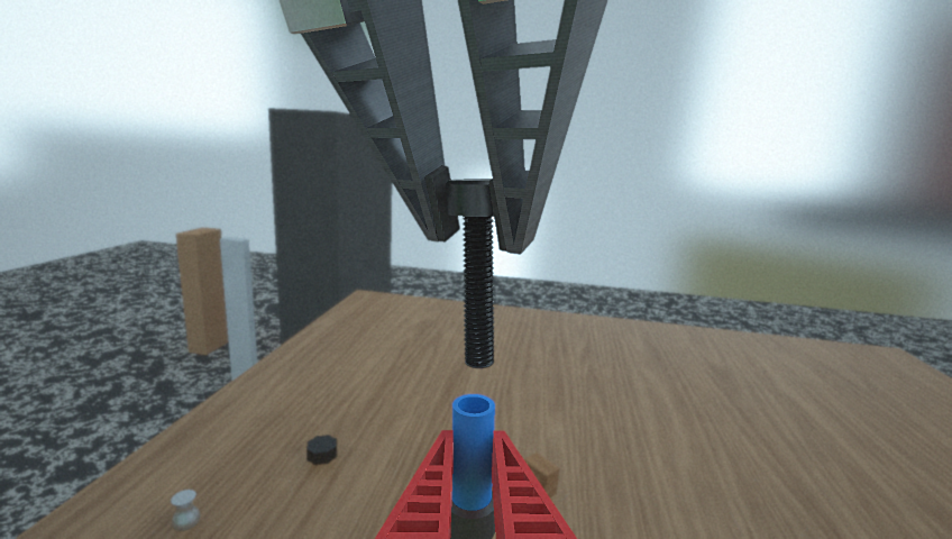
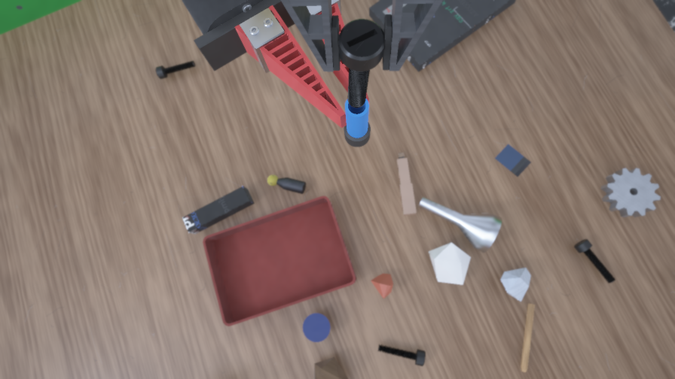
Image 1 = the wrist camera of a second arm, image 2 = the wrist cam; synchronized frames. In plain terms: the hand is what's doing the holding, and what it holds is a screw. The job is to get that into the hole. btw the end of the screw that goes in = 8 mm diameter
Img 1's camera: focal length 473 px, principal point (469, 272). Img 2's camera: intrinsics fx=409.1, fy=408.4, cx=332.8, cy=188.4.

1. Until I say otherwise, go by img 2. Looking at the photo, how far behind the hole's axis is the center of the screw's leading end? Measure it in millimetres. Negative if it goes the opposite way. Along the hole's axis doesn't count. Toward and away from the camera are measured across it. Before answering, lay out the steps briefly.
Img 2: tip at (356, 99), hole at (356, 105)
Img 1: tip at (479, 362), hole at (473, 404)
Let g be the gap along the axis, d the offset away from img 2's camera, and s the offset to the right in img 2
s ≈ -0.1 mm
In img 2 it looks 2.6 mm out along the axis: 0.41 g + 0.91 d = 2.6
In img 1 it looks 10.5 mm out along the axis: 0.86 g - 0.44 d + 0.26 s = 10.5
Solving: g = 11.1 mm, d = -2.2 mm
Answer: -2.2
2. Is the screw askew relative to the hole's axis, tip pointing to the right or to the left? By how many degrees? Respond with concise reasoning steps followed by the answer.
Tip at (356, 99)
30 mm back along its center line: (359, 64)
If it were straight, that would be at (356, 64)
The difference has a component of 3.7 px to the right
At about 2.75 px/mm, that's 3.7 / 2.75 = 1.3 mm
Its tail end leans asin(1.3 / 30) = 2° that way, so its tip points to the left
Answer: left, 2 degrees
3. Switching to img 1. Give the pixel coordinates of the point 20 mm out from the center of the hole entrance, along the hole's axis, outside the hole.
(475, 333)
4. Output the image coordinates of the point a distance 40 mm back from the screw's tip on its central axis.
(477, 208)
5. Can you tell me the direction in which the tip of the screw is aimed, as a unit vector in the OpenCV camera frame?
[0.01, 0.97, 0.23]
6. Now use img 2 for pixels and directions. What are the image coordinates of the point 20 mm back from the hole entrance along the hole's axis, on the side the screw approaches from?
(356, 85)
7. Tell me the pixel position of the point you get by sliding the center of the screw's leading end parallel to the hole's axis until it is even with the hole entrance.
(356, 110)
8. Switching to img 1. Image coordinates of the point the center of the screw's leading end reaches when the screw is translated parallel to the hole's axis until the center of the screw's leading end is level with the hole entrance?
(478, 401)
